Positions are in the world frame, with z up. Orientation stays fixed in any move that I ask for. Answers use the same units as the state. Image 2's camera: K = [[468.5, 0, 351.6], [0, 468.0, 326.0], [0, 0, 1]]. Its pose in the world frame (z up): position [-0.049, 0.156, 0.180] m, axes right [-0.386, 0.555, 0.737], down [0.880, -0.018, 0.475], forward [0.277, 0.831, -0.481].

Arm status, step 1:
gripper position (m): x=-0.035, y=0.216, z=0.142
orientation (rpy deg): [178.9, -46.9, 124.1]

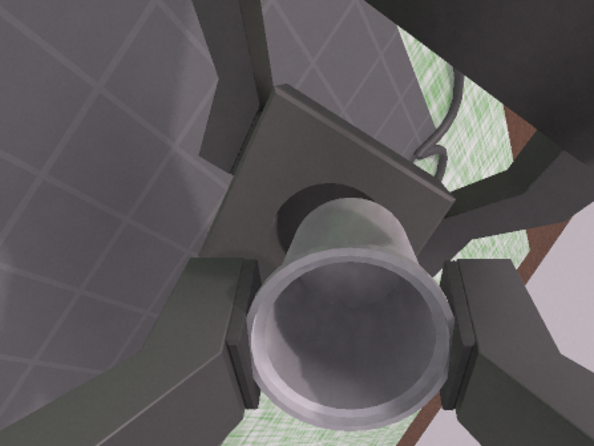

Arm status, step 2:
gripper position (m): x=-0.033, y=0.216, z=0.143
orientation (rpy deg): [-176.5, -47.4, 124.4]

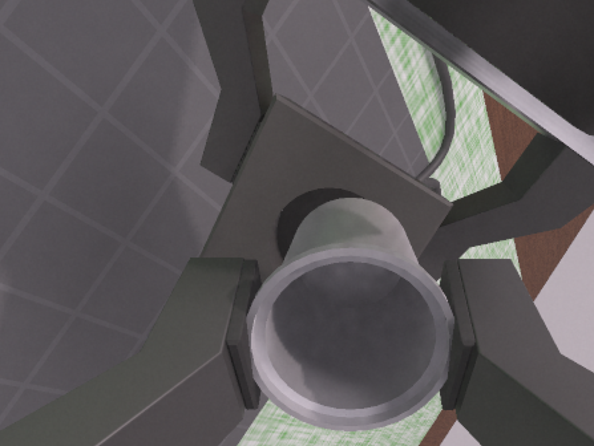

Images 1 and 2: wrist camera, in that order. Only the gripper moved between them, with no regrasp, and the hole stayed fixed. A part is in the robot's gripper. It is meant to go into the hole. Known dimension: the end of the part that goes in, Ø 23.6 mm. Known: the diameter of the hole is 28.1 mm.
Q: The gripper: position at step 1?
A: x=-0.035, y=0.216, z=0.142

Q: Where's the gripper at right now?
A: x=-0.033, y=0.216, z=0.143

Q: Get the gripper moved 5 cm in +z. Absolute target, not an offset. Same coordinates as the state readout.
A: x=-0.033, y=0.216, z=0.193
